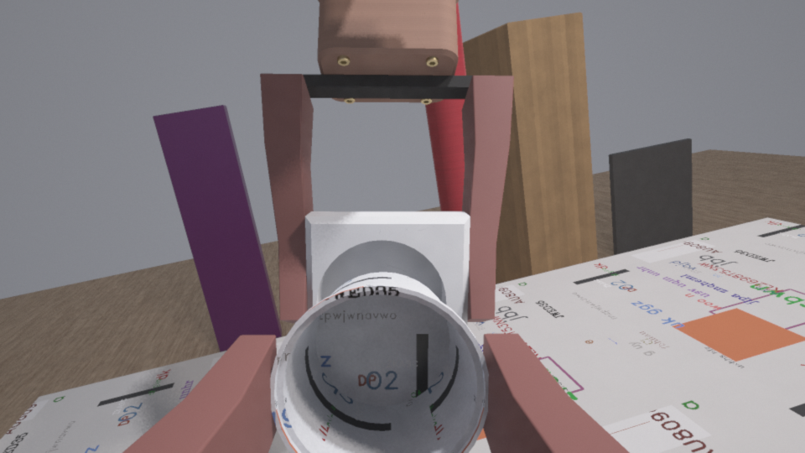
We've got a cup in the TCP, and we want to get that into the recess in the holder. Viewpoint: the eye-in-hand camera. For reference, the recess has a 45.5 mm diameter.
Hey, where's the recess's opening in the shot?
(381, 304)
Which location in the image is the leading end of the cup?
(383, 340)
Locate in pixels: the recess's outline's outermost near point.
(383, 240)
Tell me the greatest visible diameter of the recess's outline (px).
130
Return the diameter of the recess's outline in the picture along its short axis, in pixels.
124
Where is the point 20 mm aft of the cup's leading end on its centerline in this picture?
(381, 368)
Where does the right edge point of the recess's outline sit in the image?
(446, 305)
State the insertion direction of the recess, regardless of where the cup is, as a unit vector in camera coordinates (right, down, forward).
[-0.03, -0.15, 0.99]
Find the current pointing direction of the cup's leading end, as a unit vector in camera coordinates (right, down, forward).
[-0.02, -0.11, 0.99]
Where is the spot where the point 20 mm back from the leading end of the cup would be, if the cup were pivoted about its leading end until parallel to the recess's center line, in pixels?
(382, 371)
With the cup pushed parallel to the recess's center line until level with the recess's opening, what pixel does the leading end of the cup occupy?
(383, 309)
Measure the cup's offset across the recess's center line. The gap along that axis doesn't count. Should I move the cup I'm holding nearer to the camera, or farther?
I should move it nearer.
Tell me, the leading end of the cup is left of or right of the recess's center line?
right
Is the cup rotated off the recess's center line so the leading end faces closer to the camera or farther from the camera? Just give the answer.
farther
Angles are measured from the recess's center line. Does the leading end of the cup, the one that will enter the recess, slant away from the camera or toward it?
away
